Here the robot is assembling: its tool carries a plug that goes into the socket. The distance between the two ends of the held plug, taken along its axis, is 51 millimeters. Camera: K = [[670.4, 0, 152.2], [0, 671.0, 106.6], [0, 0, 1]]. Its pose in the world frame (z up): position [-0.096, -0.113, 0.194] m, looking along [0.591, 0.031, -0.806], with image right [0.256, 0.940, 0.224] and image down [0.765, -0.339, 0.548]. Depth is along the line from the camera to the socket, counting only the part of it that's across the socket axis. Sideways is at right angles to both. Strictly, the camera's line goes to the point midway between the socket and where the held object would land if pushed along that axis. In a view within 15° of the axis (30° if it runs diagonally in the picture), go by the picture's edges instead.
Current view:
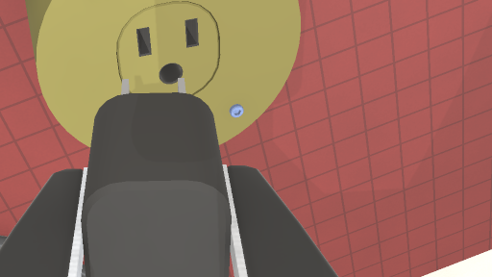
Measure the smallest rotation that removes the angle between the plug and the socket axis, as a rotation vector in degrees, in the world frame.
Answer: [-10, 9, 0]

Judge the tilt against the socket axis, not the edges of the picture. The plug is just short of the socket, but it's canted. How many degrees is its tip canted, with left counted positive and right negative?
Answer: -9°

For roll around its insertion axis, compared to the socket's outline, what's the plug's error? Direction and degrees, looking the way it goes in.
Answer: Clockwise 4°

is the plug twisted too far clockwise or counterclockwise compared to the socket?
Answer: clockwise

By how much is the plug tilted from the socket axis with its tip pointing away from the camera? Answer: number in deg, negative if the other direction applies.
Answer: 10

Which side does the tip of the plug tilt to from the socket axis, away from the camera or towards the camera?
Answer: away

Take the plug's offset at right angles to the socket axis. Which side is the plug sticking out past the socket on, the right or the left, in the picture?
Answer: left

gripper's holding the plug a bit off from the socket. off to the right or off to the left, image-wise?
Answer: to the left

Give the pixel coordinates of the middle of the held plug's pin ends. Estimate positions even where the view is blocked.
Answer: [153, 109]

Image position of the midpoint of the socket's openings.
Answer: [169, 54]

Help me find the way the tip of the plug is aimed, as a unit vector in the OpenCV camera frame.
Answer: [-0.01, -0.48, 0.88]

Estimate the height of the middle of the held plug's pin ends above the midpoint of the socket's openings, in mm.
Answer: 21 mm

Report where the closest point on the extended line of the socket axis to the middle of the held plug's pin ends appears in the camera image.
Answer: [191, 97]

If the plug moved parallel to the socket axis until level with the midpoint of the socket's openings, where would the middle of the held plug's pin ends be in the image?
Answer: [135, 65]

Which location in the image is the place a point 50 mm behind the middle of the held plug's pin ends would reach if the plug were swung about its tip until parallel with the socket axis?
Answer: [218, 266]
